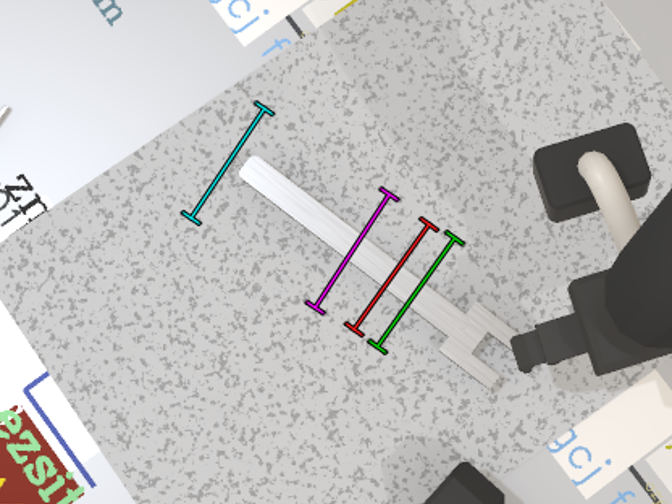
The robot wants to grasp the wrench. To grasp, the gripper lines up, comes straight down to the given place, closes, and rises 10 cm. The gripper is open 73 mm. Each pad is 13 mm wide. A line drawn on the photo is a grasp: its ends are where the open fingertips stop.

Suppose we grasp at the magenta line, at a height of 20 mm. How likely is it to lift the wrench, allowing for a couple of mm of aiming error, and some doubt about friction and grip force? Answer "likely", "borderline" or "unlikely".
unlikely
